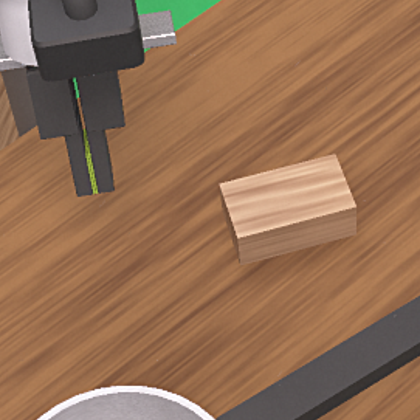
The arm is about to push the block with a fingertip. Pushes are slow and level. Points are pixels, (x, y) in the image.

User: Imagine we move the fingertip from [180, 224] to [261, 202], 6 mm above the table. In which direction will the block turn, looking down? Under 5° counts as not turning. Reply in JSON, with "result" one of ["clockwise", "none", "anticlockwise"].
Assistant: {"result": "clockwise"}
